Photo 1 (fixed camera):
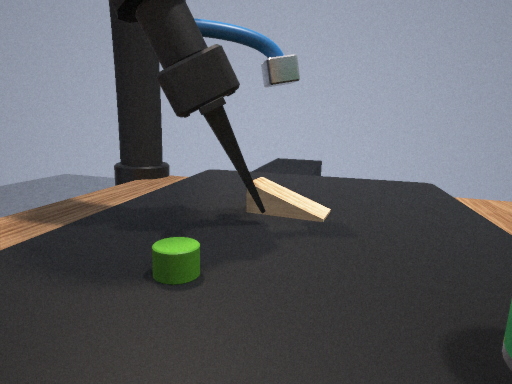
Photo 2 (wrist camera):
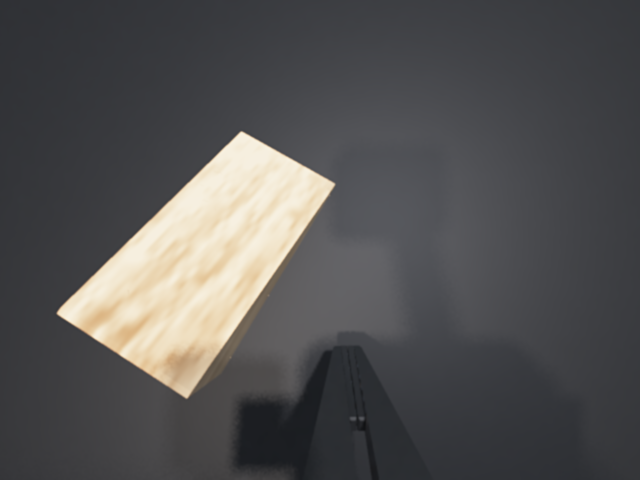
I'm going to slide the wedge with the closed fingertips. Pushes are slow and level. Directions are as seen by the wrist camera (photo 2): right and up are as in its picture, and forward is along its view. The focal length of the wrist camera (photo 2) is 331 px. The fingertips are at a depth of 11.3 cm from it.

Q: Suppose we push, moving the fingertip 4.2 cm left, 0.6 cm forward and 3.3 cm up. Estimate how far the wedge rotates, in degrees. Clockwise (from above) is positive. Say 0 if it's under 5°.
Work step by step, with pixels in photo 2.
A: The push goes from [346, 350] to [229, 254].
In photo 2, it goes mostly left.
The center of mass is at [207, 268].
The push's line passes above the center of mass.
Pushing left, above the center of mass, turns it counterclockwise.
Answer: -17
